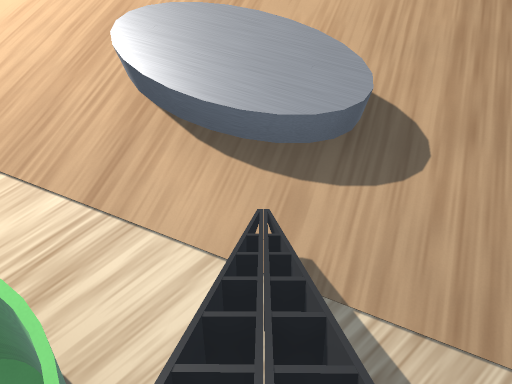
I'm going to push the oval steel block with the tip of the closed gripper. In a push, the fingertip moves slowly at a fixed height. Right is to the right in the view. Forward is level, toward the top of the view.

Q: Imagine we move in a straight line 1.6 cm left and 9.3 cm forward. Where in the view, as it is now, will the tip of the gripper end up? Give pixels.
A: (234, 66)

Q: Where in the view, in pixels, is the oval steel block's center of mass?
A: (235, 68)

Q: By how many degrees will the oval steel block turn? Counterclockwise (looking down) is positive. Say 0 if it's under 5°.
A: 0

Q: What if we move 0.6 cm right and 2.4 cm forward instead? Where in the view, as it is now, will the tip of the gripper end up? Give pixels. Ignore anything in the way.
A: (275, 167)

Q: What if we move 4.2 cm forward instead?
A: (262, 137)

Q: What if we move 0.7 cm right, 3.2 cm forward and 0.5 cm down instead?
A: (277, 159)

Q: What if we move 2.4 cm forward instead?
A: (262, 167)

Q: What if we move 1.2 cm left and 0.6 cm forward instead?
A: (236, 200)
